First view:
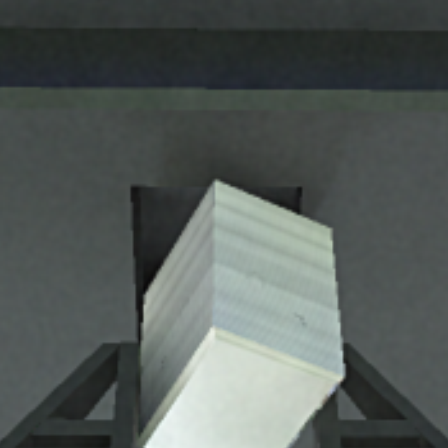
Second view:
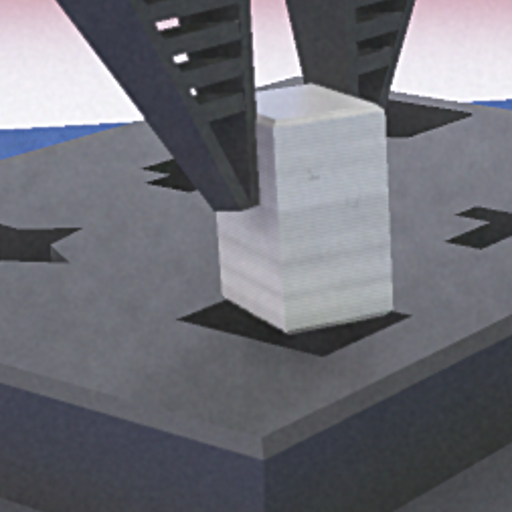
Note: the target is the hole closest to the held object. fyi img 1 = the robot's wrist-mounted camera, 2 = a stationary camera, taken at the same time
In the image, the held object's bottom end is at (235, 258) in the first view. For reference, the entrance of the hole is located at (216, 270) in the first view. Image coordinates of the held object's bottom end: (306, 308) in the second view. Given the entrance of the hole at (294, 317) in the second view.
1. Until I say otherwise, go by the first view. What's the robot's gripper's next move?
Swing the held object's tail end 4 degrees closer to the camera, pivoting on its leading end. Twist it 27 degrees counterclockwise, as seen from its tail end. Move the held object 2.1 mm left and 3.4 mm farther from the camera. Then guide it straight in.

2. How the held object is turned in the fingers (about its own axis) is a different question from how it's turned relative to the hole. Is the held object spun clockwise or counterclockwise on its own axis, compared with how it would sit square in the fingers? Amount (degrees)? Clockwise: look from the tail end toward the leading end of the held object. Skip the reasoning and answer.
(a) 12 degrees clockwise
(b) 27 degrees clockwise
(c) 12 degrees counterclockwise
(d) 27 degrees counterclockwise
b
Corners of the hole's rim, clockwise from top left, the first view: (130, 186), (301, 187), (295, 348), (137, 347)
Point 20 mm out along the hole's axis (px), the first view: (212, 384)
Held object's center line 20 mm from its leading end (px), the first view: (236, 383)
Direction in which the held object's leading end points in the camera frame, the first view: [0.00, -0.66, 0.75]
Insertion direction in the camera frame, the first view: [0.01, -0.61, 0.79]
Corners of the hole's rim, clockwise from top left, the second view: (175, 319), (268, 282), (413, 315), (323, 357)
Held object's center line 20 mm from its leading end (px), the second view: (296, 141)
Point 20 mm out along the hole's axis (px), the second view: (294, 155)
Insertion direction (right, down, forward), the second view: [0.00, 0.93, 0.37]
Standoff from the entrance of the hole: 2.5 mm
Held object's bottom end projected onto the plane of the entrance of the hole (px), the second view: (306, 328)
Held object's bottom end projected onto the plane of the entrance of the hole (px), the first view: (236, 245)

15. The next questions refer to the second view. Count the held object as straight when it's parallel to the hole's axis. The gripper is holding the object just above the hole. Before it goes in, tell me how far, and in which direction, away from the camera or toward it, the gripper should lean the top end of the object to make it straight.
2 degrees, toward the camera
